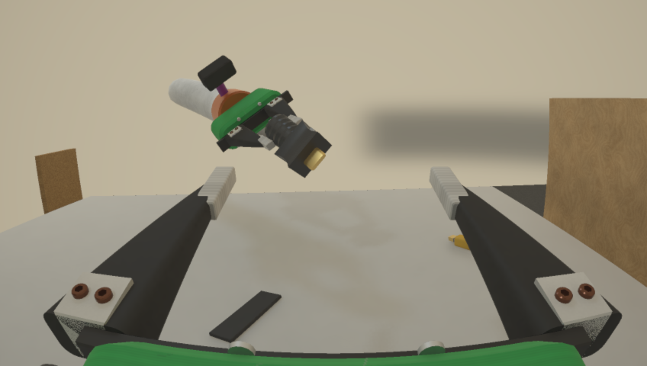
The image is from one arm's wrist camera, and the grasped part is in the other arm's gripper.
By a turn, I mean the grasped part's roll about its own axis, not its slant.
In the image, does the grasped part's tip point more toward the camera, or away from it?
Toward
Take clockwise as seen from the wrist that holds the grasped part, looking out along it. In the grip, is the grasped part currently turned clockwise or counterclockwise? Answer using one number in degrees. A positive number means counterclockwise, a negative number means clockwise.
-18.8
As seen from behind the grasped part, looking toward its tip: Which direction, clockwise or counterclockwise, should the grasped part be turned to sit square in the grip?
Counterclockwise
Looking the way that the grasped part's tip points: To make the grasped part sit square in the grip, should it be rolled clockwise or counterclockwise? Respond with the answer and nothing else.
Counterclockwise
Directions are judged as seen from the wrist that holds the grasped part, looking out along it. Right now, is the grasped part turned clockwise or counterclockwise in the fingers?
Clockwise
